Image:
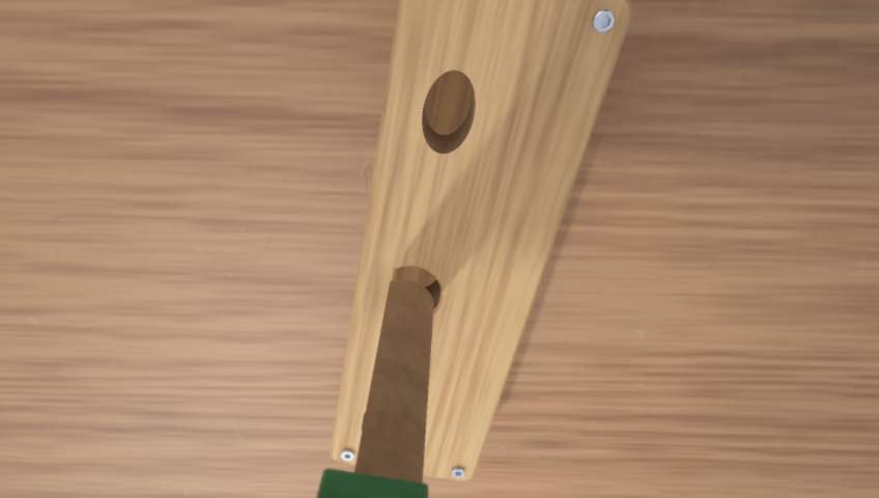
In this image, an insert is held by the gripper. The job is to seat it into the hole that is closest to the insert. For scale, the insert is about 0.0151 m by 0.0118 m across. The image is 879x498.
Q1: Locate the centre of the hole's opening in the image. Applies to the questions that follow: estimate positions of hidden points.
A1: (410, 294)
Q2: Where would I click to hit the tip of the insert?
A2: (403, 303)
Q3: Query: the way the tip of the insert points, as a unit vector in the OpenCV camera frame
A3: [0.03, -0.54, 0.84]
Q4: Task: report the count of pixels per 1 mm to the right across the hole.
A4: 3.9
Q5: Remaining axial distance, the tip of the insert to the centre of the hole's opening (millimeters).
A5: 4.4 mm
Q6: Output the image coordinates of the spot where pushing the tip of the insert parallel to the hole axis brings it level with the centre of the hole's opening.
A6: (404, 294)
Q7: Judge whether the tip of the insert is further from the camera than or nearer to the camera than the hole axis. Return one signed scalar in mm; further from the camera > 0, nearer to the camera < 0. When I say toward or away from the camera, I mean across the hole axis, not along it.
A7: 0.2
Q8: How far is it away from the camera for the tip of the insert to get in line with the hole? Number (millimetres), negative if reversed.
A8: -0.2
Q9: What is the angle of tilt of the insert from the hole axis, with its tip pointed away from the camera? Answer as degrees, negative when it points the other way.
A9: -5
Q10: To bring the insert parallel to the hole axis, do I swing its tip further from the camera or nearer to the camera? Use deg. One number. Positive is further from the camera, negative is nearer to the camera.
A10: 5
